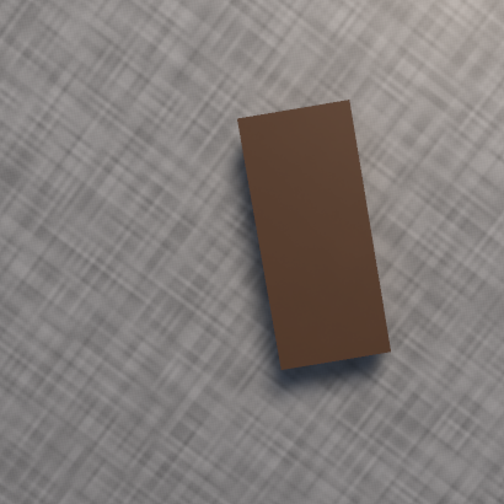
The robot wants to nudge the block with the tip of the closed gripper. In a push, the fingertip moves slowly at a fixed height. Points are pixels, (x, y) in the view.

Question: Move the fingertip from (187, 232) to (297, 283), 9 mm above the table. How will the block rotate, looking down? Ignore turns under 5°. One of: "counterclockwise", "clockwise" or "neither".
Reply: counterclockwise
